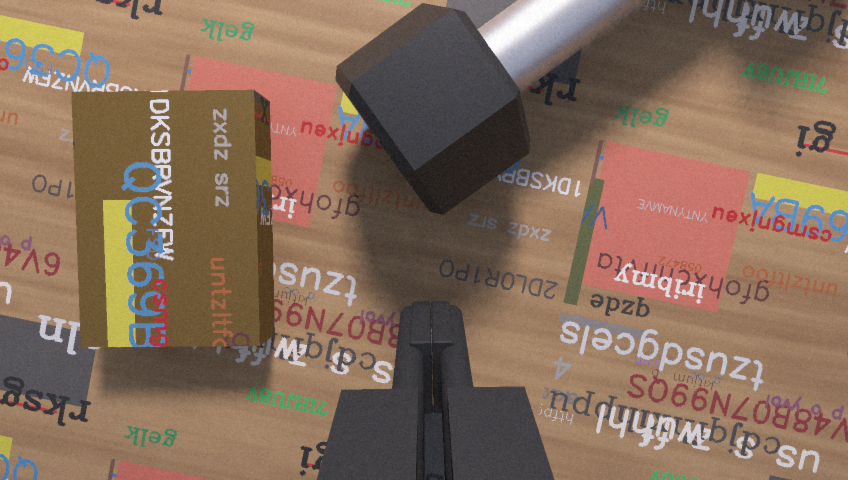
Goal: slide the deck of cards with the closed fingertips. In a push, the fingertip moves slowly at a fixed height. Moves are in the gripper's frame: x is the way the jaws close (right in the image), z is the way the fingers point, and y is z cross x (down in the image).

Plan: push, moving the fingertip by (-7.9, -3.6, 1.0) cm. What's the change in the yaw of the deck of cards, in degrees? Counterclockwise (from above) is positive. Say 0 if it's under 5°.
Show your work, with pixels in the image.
The push goes from (431, 333) to (203, 230).
In the image, it goes mostly left.
The center of mass is at (178, 219). Projected to the push's height, it's at (172, 219).
The push's line passes through the center of mass.
Pushing left, through the center of mass, slides it with almost no turn.
Answer: 0
